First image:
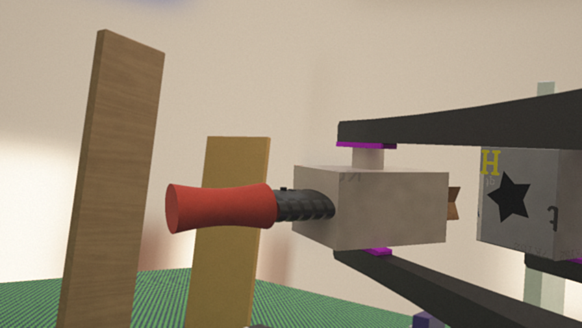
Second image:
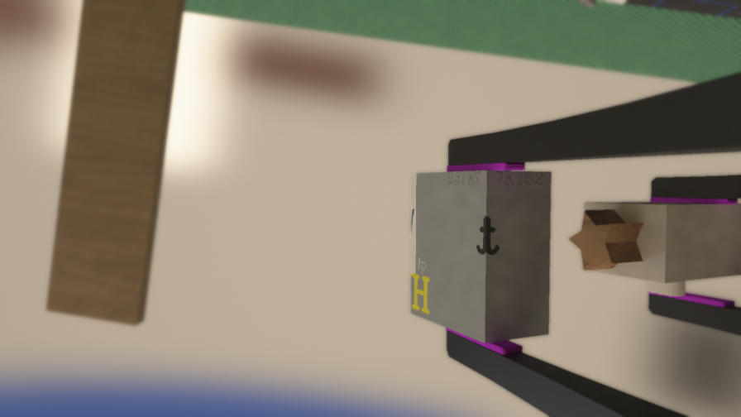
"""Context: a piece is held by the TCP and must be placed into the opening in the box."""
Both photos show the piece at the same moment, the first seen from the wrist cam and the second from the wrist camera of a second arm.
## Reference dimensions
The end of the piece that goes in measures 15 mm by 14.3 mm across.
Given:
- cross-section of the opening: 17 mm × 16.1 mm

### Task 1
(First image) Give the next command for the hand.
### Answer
It's lined up and straight, so slide it straight in.
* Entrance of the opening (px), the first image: (509, 198)
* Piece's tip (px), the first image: (444, 200)
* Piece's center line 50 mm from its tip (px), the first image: (287, 204)
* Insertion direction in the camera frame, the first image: [0.90, 0.01, 0.44]
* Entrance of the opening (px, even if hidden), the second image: (501, 245)
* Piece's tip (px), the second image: (591, 241)
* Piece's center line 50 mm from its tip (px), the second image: (720, 234)
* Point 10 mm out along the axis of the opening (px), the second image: (537, 244)
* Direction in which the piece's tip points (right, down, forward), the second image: [-0.89, 0.01, -0.45]
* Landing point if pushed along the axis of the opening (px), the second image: (501, 245)
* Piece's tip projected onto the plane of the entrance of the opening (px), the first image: (508, 197)
